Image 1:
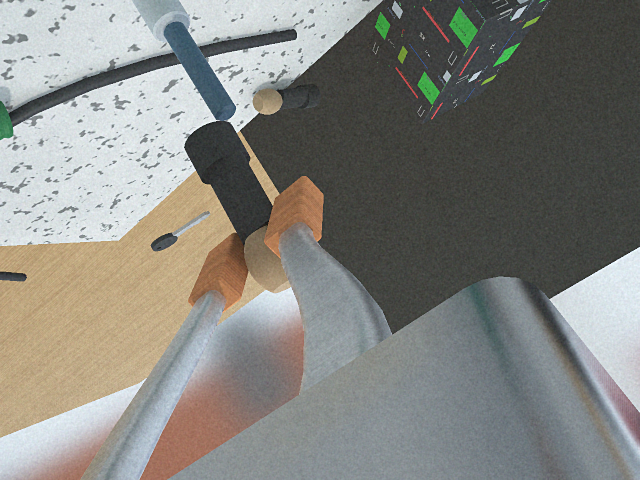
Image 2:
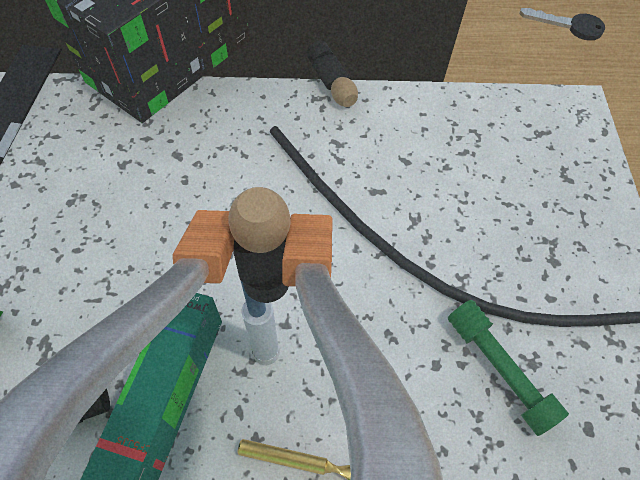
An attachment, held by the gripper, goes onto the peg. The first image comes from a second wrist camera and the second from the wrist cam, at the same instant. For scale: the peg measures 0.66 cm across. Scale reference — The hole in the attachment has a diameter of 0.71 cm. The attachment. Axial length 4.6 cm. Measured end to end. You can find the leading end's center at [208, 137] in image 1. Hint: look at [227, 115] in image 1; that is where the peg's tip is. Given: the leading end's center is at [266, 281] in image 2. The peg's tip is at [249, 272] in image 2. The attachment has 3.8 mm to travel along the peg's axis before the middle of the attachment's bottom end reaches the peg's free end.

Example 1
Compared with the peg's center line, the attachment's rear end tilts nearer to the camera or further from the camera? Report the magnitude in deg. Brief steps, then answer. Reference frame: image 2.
If it were straight, the attachment would be seen about 25° from end-on
It's seen about 23° from end-on
Its rear end leans 25 - 23 = 2° nearer to the camera, so its leading end points further from the camera
Answer: nearer, 2°
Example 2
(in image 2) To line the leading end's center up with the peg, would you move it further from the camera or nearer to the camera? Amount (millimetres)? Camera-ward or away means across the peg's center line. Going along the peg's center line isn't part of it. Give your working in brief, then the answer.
Image 2: leading end at [266, 281], peg at [249, 272]
Image 1: leading end at [208, 137], peg at [227, 115]
Let g be the gap along the axis, d the offset away from image 2's camera, and s the offset to the right in image 2
s ≈ 4.7 mm
In image 2 it looks -3.8 mm out along the axis: 0.45 g + 0.89 d - 0.03 s = -3.8
In image 1 it looks 2.4 mm out along the axis: 0.89 g + 0.38 d + 0.27 s = 2.4
Solving: g = 3.9 mm, d = -6.1 mm
Answer: further, 6.1 mm
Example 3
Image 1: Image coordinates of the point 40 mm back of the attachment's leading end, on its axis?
[279, 264]
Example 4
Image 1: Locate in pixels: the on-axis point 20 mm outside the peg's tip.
[263, 173]
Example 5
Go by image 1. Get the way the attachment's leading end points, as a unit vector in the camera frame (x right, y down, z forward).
[-0.49, -0.84, 0.23]
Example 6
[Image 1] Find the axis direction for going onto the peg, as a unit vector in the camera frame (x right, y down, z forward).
[-0.52, -0.83, 0.20]
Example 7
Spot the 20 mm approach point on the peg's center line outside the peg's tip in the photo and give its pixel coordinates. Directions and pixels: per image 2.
[242, 241]
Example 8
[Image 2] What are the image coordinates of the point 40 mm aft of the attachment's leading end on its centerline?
[259, 216]
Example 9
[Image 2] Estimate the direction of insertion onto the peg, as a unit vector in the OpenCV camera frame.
[-0.02, 0.49, 0.87]
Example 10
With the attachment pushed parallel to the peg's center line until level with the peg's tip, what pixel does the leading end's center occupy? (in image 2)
[267, 286]
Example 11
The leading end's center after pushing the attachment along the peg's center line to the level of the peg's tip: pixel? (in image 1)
[201, 126]
